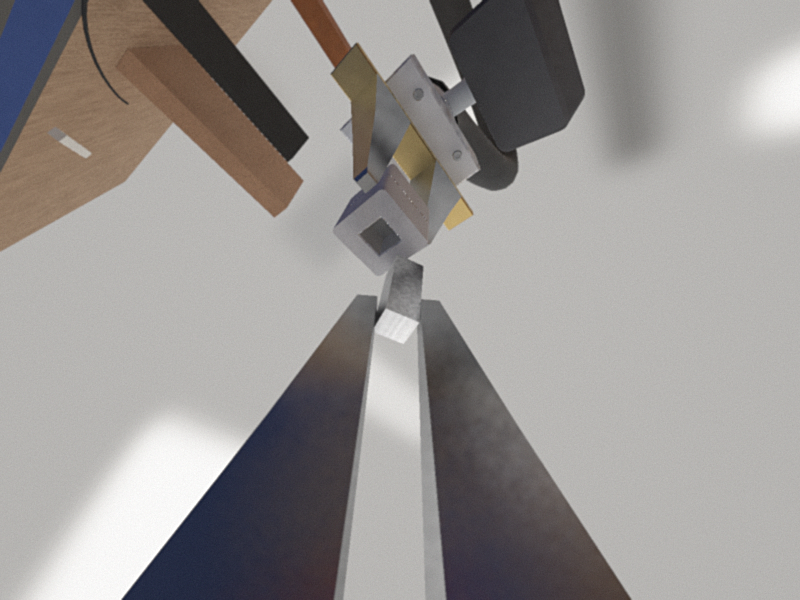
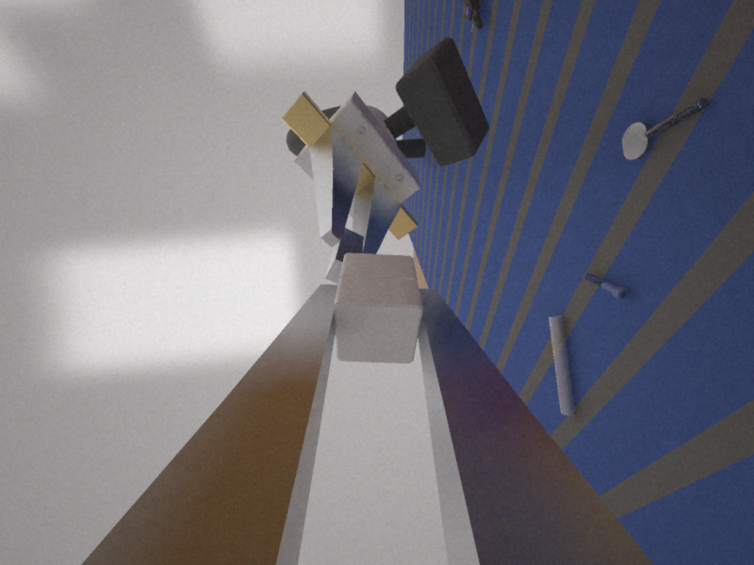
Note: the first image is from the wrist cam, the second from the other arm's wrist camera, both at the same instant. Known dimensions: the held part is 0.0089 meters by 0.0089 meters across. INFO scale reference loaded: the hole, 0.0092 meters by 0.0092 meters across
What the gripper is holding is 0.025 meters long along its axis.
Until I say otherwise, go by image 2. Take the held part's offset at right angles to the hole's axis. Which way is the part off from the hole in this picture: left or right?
left

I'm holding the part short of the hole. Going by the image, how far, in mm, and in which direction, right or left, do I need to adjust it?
12.0 mm, right
